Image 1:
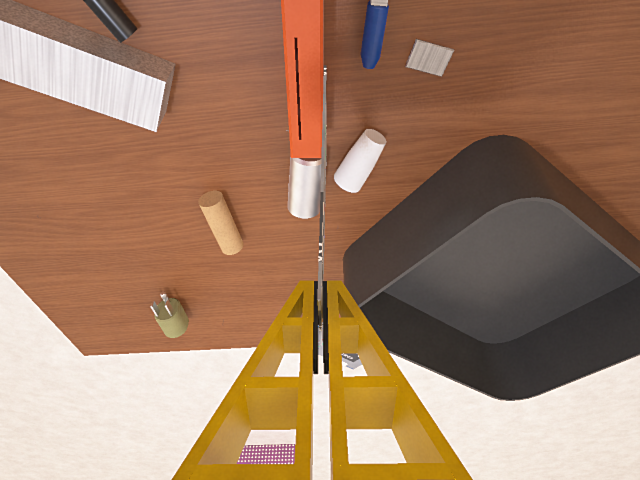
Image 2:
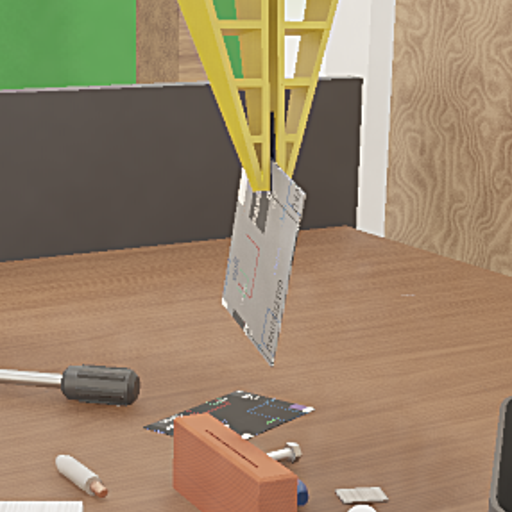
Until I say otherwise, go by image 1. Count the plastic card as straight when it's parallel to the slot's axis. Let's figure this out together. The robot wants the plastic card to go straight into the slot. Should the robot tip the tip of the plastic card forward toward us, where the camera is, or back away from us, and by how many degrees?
Back away from us, 19 degrees.

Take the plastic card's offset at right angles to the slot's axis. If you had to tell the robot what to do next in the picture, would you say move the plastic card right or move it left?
I'd say move it left.

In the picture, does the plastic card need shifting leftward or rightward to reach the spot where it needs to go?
It needs shifting leftward.

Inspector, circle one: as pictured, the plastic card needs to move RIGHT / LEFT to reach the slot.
Left

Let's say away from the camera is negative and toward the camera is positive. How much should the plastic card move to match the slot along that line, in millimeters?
-14.8 mm

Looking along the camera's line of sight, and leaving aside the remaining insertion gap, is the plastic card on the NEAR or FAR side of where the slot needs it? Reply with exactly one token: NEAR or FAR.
NEAR

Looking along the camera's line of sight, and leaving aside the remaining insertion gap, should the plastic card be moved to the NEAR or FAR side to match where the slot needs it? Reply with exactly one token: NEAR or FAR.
FAR
